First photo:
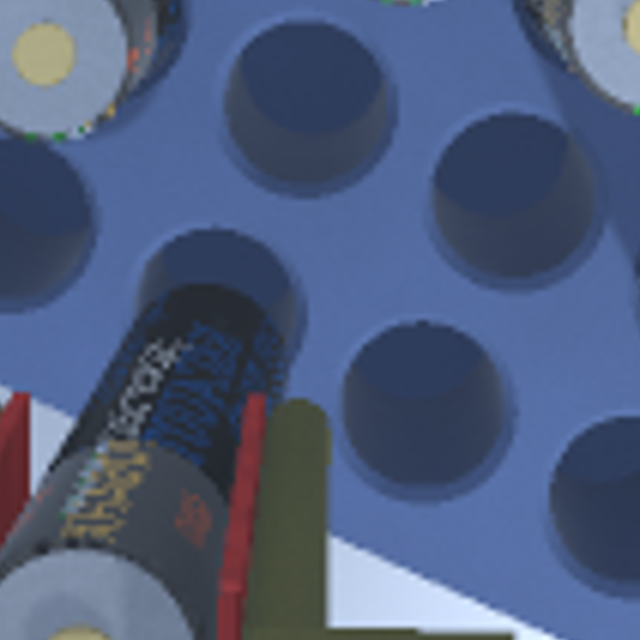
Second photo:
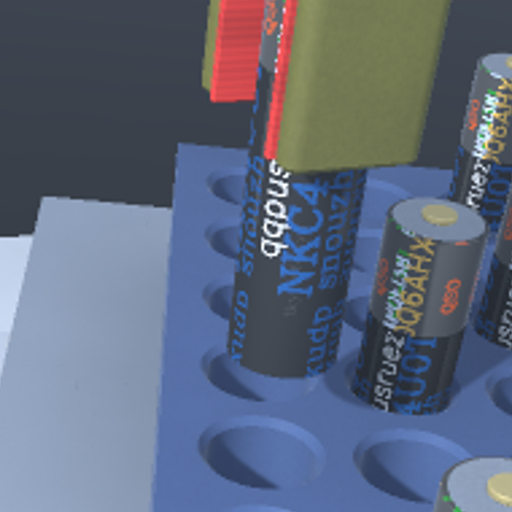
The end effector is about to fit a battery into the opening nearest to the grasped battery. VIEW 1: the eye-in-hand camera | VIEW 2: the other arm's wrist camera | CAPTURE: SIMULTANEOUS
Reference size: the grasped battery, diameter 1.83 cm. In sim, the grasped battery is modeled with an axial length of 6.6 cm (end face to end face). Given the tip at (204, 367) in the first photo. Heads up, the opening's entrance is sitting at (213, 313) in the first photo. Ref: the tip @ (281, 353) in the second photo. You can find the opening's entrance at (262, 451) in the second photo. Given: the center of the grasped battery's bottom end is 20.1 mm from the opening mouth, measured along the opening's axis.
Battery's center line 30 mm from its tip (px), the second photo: (305, 177)
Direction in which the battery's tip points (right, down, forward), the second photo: [-0.08, 0.78, 0.62]
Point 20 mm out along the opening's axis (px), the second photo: (277, 351)
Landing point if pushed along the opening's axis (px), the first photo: (220, 311)
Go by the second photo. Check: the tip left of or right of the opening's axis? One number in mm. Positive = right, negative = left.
+0.7
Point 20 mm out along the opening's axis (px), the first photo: (197, 369)
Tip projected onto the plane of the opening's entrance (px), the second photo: (265, 453)
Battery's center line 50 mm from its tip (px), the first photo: (120, 573)
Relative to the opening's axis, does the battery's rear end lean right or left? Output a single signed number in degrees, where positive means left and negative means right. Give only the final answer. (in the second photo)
+1
